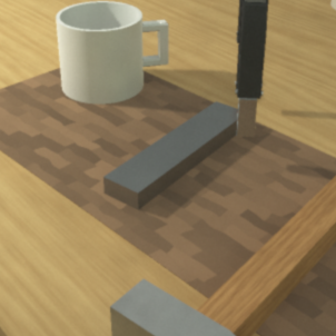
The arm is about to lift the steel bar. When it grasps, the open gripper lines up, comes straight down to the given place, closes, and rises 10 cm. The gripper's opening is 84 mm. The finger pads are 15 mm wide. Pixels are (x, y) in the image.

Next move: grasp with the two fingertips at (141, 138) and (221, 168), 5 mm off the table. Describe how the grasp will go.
It's held firmly, and lifts cleanly.
